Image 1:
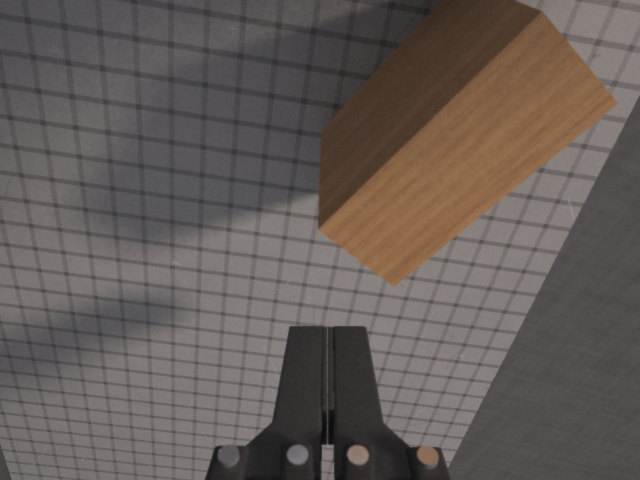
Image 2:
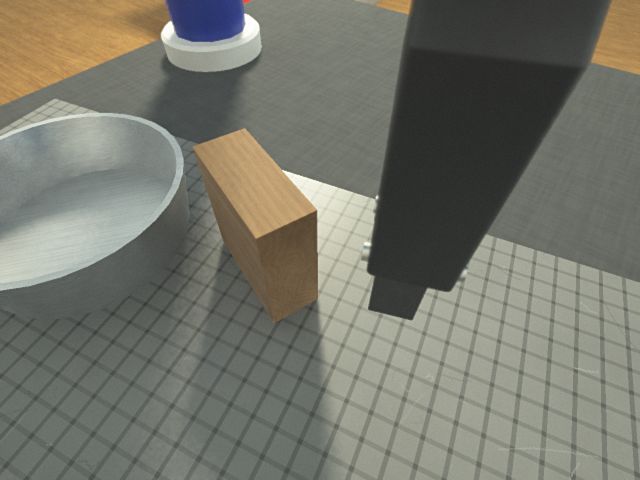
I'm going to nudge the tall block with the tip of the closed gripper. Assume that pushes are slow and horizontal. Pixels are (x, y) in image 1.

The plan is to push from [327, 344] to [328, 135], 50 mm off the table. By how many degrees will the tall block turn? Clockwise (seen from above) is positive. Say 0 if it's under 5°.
34
